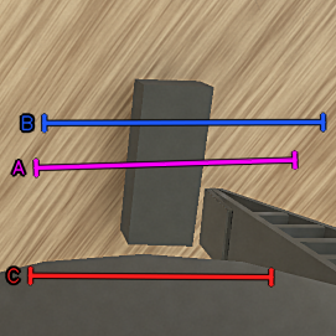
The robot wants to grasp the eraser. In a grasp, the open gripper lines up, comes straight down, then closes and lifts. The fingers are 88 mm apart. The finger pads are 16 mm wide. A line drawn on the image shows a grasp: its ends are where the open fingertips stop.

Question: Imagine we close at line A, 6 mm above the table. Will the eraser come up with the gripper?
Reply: Yes
